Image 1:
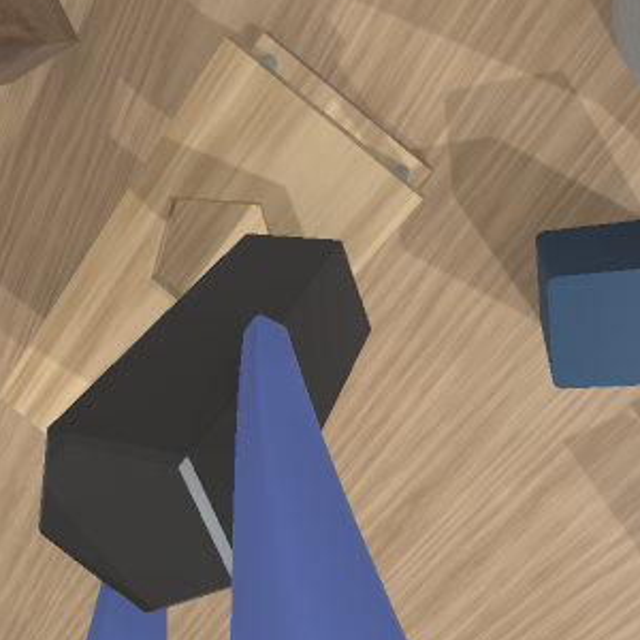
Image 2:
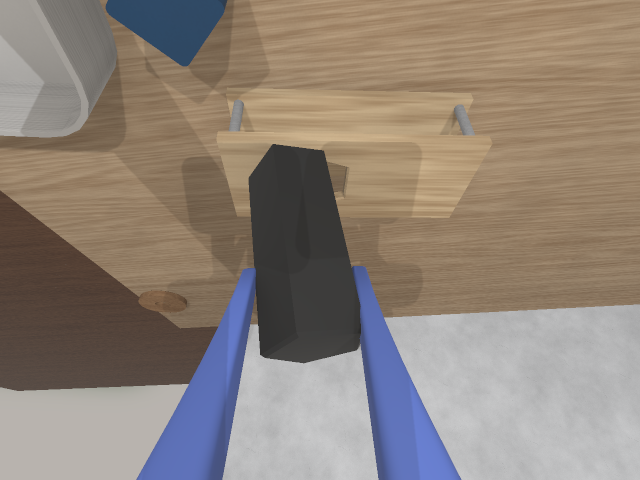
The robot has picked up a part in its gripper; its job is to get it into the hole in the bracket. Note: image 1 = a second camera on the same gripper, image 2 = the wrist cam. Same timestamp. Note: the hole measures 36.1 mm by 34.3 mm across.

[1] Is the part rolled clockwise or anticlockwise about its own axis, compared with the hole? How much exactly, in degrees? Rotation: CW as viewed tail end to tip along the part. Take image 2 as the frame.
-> Anticlockwise, 2°

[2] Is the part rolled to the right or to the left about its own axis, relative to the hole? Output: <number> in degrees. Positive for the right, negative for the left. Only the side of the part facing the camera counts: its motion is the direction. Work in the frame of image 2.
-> -2

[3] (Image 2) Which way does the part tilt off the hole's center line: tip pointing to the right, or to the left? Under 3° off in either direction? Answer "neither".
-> Left

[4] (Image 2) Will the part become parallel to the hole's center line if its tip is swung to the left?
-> No

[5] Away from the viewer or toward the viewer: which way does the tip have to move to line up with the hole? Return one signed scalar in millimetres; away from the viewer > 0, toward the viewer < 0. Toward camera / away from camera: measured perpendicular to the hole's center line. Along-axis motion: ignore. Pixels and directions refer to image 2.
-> 20.1

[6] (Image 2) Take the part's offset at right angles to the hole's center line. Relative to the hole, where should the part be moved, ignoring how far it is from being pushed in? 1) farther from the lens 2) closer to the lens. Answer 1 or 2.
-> 1

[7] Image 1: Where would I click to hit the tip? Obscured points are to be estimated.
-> (296, 296)

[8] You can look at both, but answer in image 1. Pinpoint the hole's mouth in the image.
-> (214, 264)

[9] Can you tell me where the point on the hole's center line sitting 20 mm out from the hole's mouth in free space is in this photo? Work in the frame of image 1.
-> (187, 290)

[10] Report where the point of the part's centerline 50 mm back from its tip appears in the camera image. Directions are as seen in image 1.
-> (208, 417)

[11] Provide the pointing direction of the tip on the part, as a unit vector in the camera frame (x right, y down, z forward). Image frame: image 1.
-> [0.38, -0.47, 0.80]

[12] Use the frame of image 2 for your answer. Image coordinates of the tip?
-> (290, 170)

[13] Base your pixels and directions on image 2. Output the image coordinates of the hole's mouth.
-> (315, 183)

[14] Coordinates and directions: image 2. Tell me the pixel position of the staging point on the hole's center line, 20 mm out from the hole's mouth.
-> (316, 214)

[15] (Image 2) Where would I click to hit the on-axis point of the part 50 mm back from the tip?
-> (305, 269)

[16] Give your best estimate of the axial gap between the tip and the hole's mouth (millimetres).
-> 11.0 mm

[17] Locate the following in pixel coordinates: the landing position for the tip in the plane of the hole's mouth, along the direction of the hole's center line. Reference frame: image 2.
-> (290, 153)

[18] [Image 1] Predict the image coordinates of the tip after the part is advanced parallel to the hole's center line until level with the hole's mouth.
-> (306, 280)
